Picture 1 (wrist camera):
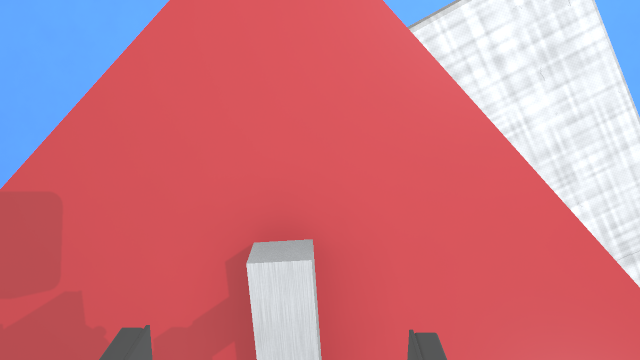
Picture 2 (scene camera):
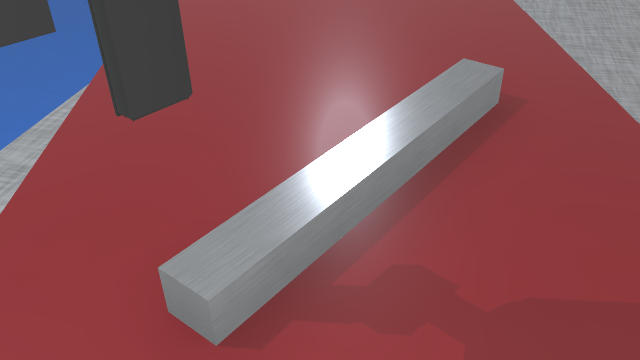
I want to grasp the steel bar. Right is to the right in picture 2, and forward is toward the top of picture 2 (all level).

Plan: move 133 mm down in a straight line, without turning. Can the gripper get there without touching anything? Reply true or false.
false
